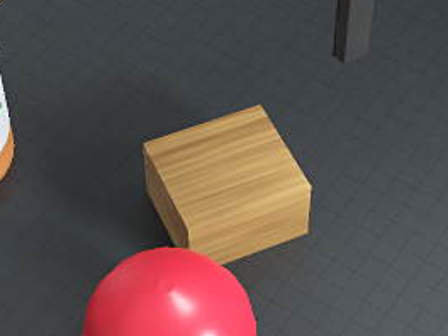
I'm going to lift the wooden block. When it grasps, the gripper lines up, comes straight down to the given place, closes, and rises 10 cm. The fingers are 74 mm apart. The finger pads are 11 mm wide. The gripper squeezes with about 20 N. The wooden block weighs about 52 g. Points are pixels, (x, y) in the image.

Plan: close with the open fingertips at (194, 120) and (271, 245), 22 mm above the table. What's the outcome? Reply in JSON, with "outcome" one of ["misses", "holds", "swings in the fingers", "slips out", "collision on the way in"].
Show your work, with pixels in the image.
Way in: clear.
The fingers overlap it by 10 mm from their tips.
Width at the pads: 49 mm
Once gripped, the pads press on it head-on.
Weight: about 52 g
Center of mass: (225, 188), 2 mm horizontally from the middle of where it's gripped
The pads can hold that.
Answer: {"outcome": "holds"}
